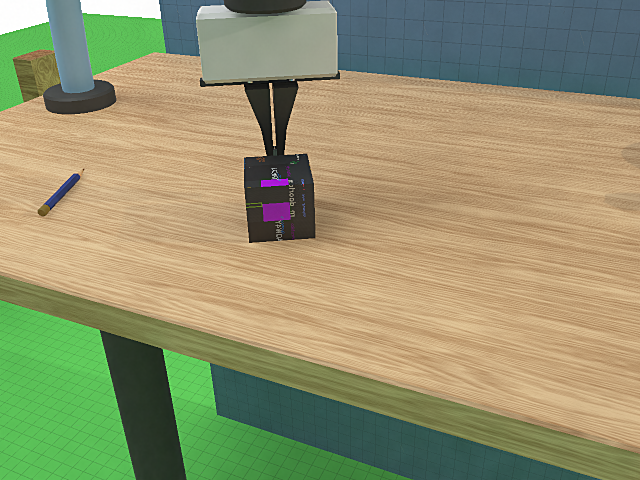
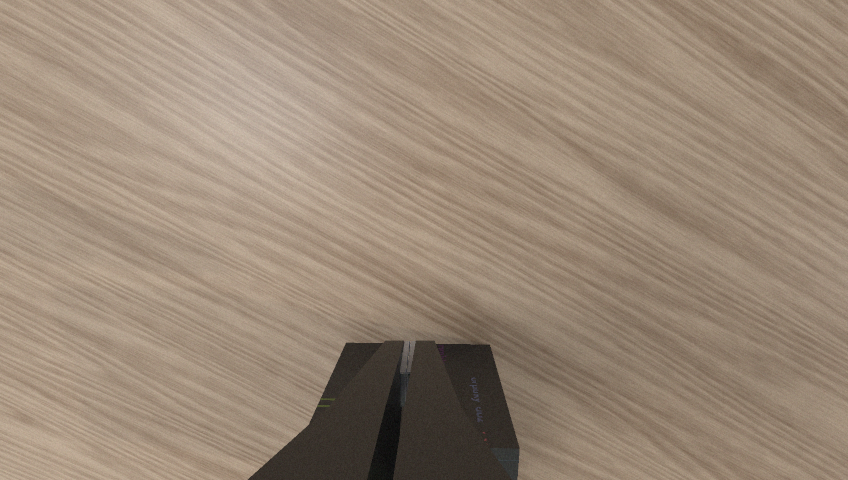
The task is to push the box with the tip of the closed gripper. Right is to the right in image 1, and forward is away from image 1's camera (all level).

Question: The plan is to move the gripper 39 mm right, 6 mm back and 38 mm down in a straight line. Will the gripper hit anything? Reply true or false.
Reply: true
